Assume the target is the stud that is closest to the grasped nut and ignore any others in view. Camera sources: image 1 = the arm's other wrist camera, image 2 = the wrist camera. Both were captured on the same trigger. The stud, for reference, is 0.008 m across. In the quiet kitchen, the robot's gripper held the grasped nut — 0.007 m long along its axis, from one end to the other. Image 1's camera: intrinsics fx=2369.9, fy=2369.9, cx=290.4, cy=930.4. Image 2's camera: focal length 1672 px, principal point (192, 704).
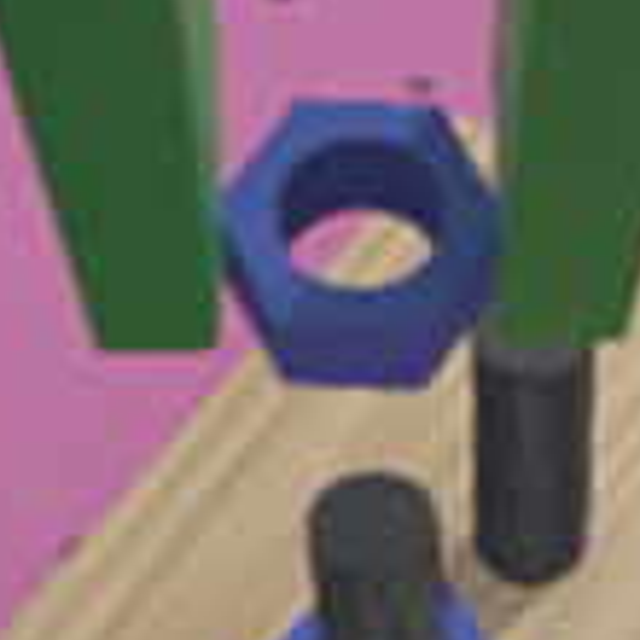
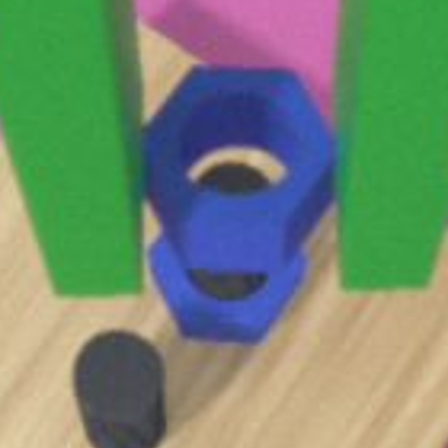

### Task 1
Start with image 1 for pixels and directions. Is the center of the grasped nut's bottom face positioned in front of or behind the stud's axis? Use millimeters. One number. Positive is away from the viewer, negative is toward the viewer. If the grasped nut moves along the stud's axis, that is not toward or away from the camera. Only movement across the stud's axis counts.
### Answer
+4.2
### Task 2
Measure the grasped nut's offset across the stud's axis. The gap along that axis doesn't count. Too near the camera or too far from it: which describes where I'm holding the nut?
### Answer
Too far from it.
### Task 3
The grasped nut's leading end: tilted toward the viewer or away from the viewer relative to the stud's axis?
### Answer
Away
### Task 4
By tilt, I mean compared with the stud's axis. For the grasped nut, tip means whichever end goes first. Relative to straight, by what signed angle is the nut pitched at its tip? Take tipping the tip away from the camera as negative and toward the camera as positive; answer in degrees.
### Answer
-14°
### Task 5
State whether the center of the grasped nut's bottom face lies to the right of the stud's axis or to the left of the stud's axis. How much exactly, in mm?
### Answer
0.4 mm right
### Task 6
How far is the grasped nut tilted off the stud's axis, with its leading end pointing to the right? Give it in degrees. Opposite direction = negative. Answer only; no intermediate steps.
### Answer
-2
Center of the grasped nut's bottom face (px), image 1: (360, 283)
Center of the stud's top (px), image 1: (372, 518)
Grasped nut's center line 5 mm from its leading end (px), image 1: (360, 230)
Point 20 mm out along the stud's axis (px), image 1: (351, 258)
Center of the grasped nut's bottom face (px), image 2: (238, 197)
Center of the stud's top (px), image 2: (233, 205)
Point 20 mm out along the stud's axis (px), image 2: (243, 111)
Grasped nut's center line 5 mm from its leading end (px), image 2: (237, 158)
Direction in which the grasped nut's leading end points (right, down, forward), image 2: [0.04, 0.27, 0.96]
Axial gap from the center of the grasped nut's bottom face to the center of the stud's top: 14.1 mm
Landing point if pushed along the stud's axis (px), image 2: (231, 254)
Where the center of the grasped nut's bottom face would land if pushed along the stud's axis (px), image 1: (374, 462)
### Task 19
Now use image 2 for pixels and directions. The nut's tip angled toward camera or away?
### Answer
toward
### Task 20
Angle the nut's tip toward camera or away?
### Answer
away
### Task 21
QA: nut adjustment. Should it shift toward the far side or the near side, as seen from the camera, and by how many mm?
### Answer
Far side, 4.2 mm
